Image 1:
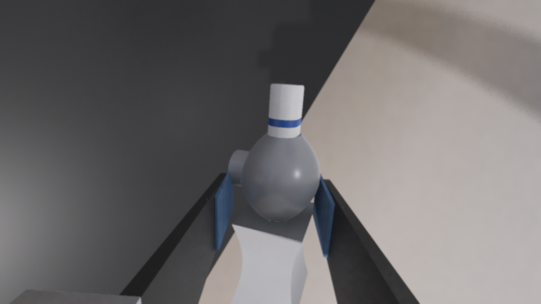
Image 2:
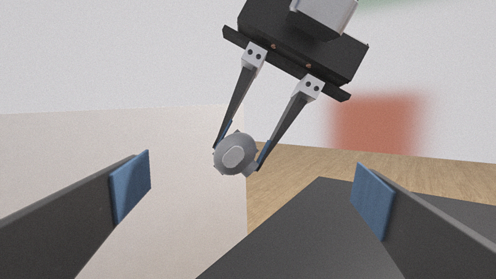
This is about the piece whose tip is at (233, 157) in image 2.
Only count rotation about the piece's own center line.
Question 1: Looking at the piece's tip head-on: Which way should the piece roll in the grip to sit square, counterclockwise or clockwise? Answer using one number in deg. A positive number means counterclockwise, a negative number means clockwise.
17
